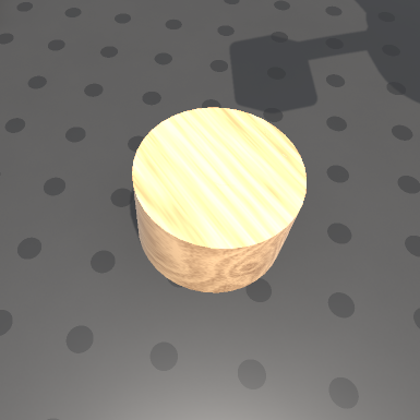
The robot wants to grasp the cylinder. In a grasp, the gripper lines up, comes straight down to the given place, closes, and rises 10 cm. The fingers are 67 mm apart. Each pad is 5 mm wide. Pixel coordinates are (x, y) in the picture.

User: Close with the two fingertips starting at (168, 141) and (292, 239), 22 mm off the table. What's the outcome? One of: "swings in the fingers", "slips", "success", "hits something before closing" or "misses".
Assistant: success
